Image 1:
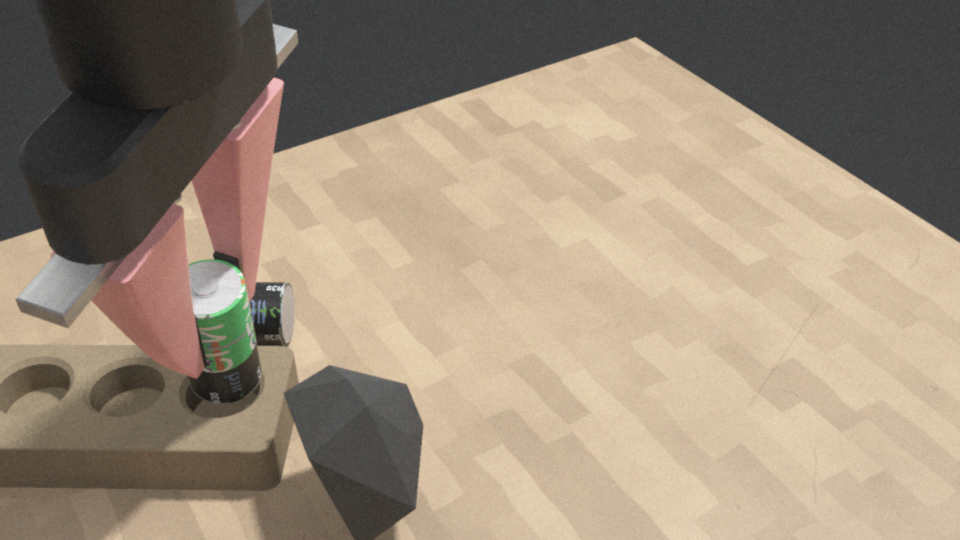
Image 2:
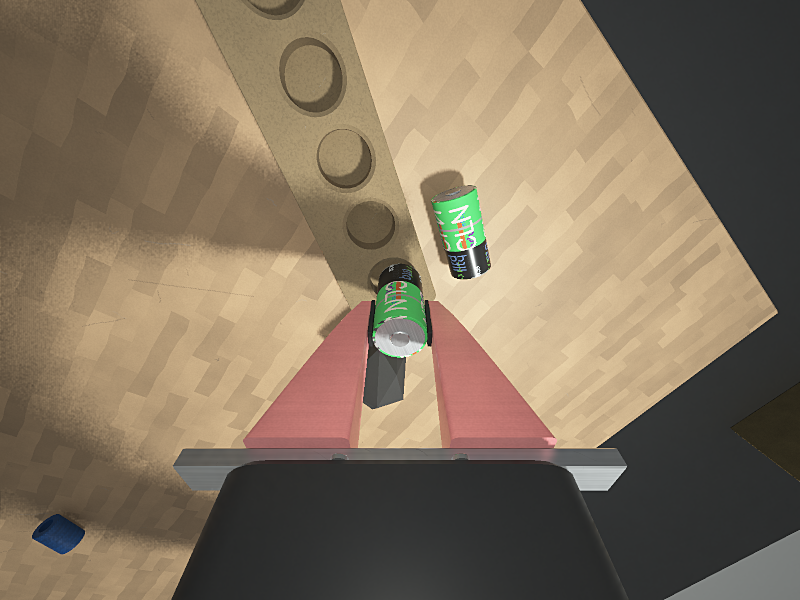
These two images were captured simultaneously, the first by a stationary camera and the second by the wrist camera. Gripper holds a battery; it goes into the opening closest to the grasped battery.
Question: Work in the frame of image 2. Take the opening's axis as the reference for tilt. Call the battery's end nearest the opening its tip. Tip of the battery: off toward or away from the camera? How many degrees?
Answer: Toward, 4°

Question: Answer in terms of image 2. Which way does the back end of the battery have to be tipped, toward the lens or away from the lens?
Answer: Toward the lens

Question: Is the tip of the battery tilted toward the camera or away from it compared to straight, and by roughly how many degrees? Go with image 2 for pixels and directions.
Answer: Toward the camera, 4°

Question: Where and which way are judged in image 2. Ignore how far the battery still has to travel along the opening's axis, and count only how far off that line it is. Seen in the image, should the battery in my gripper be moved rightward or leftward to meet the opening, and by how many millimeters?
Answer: Leftward, 3.9 mm

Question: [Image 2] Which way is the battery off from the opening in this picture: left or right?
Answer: right

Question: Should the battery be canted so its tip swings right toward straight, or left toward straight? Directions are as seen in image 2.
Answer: Left

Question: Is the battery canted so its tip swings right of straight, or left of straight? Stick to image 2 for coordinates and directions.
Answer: Right

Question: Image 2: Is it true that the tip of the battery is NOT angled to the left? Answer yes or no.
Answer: yes
